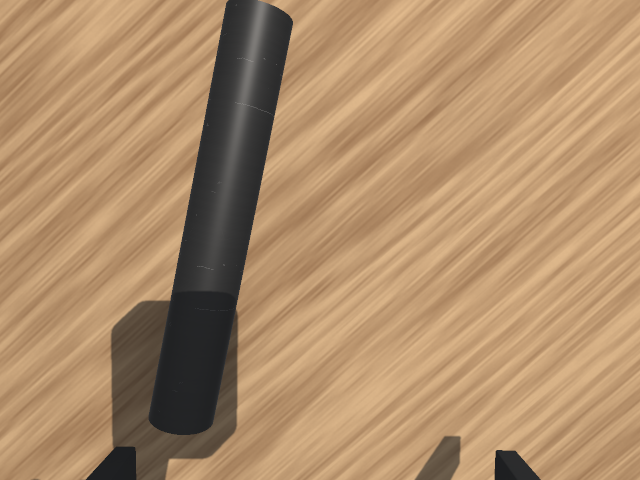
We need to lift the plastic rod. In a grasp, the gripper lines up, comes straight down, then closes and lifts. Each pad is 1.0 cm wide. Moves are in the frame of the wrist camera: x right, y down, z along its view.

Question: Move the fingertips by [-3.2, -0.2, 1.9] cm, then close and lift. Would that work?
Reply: No

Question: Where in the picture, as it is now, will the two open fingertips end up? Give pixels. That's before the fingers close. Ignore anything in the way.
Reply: [58, 428] and [369, 431]
